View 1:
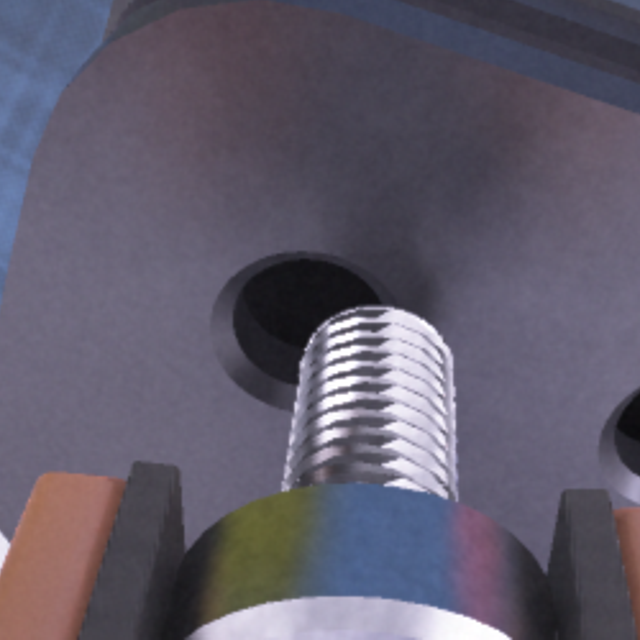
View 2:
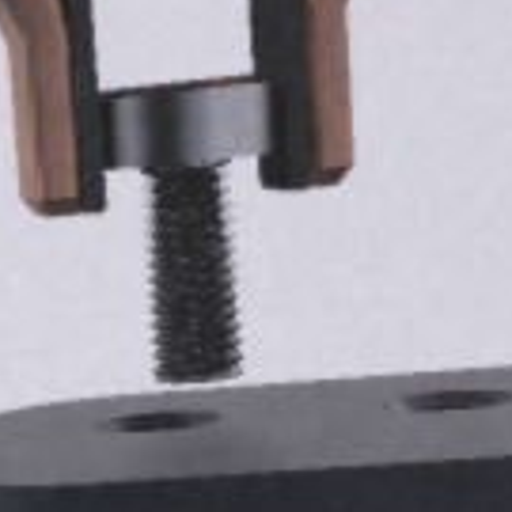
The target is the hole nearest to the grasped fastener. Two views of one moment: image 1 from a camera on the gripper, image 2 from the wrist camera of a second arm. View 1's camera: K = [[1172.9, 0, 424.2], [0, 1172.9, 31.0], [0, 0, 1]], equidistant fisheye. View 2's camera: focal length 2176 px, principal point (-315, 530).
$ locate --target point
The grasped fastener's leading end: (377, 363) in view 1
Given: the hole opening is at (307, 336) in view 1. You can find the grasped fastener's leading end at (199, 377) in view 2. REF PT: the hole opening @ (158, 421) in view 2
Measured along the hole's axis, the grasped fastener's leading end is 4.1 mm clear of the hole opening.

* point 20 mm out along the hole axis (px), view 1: (277, 534)
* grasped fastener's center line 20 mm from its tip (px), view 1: (365, 580)
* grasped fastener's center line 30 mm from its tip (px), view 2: (179, 92)
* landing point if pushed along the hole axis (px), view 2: (201, 415)
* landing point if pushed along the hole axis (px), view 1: (379, 329)
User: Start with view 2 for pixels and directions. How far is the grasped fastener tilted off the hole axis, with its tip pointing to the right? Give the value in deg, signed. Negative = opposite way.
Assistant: 0.0
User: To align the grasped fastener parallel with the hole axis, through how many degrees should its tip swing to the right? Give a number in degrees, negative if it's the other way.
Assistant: 0.0
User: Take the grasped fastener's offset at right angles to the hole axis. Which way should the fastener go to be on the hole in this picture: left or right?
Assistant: left
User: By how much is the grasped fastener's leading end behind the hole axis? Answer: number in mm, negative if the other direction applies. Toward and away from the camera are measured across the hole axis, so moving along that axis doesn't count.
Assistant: 2.1
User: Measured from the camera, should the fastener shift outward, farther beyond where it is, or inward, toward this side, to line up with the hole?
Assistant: Inward
